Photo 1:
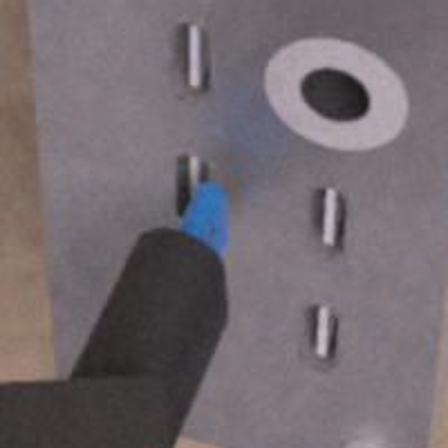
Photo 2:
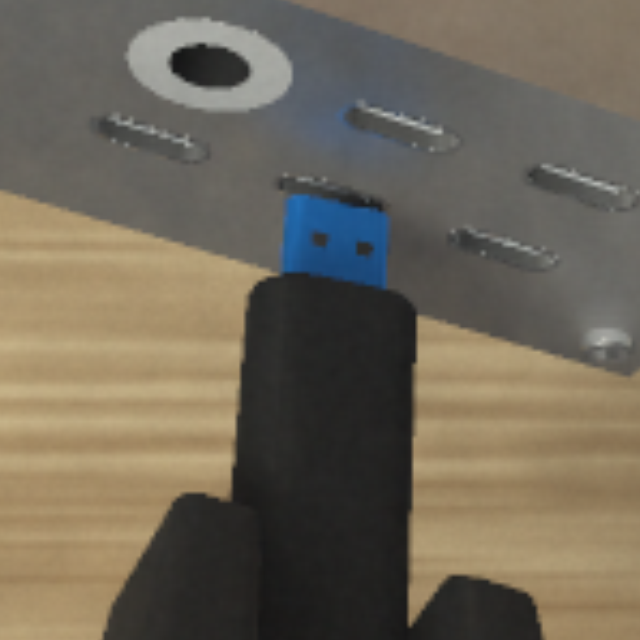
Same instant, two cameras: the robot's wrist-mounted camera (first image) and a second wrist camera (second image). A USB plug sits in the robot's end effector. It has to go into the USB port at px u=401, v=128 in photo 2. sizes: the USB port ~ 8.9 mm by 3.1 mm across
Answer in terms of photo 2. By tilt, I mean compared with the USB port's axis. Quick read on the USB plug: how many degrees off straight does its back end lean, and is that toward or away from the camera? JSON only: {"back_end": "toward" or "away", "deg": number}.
{"back_end": "away", "deg": 5.1}
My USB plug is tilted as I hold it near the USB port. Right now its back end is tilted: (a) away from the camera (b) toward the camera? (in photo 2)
a
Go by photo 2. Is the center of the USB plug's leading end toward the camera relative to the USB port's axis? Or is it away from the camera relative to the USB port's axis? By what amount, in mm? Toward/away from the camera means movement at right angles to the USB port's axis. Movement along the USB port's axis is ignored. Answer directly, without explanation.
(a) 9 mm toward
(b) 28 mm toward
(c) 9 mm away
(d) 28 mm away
c
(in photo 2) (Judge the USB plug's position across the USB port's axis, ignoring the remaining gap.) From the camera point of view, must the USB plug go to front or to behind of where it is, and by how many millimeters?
To front, 9 mm
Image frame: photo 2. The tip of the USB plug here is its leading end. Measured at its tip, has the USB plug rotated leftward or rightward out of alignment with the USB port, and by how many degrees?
Leftward, 2.4°
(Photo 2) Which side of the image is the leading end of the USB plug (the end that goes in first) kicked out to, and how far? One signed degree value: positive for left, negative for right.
2.4°
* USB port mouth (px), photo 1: [327, 223]
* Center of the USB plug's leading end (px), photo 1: [213, 212]
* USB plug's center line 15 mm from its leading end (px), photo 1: [149, 353]
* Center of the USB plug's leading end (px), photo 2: [337, 207]
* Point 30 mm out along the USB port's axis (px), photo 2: [367, 550]
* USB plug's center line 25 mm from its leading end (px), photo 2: [318, 555]
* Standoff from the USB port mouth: 2 mm
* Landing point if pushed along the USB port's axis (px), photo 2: [340, 180]
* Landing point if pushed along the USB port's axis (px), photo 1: [221, 193]
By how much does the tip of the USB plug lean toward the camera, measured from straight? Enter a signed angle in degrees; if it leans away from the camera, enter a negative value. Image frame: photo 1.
4.9°
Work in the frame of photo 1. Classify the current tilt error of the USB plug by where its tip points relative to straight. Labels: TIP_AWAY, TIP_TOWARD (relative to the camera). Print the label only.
TIP_TOWARD
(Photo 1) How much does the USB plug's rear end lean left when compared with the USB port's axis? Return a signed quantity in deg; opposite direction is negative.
2.8
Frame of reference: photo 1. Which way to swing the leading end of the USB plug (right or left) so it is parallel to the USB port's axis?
Left
